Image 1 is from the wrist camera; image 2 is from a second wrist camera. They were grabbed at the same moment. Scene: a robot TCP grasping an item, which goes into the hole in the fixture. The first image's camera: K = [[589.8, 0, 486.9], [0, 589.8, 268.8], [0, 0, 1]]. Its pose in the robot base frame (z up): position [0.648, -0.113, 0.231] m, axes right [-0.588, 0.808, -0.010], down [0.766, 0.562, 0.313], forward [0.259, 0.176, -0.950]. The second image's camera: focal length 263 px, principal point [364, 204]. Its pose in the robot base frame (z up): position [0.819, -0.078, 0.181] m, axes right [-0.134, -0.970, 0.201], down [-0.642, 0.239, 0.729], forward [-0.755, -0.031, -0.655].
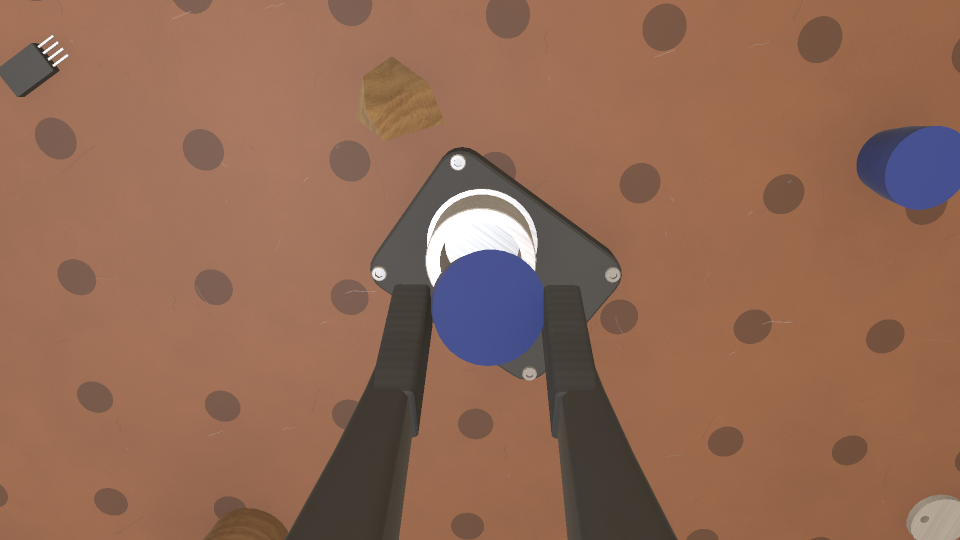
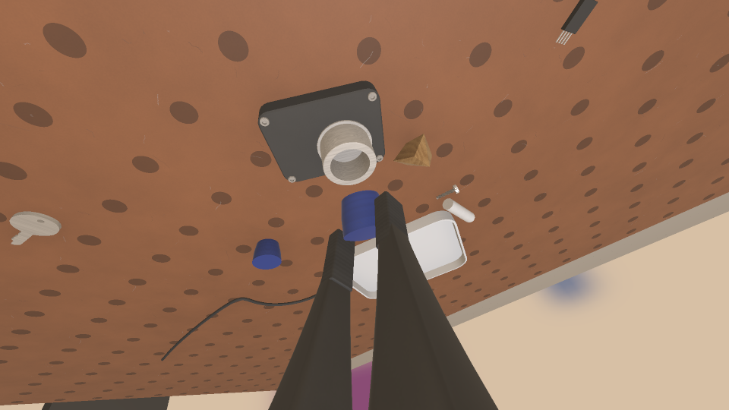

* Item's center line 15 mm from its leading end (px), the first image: [484, 305]
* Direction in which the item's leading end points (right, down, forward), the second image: [-0.22, -0.91, 0.35]
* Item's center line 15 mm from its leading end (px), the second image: [365, 221]
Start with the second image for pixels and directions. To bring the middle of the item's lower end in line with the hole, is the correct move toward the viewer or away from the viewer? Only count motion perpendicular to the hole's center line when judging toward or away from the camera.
Away
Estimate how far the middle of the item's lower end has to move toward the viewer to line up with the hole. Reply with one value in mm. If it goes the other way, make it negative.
-1.3
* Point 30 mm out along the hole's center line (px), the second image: [358, 196]
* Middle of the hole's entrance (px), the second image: [350, 165]
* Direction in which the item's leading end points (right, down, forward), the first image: [-0.21, -0.03, 0.98]
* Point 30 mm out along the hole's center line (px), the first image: [478, 293]
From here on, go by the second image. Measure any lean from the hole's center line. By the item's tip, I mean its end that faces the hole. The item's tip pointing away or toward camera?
toward
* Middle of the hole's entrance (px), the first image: [480, 262]
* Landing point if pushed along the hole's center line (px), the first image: [477, 264]
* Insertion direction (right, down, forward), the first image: [0.01, -0.31, 0.95]
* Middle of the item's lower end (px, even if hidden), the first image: [473, 300]
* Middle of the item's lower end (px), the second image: [360, 198]
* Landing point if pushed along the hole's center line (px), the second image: [350, 164]
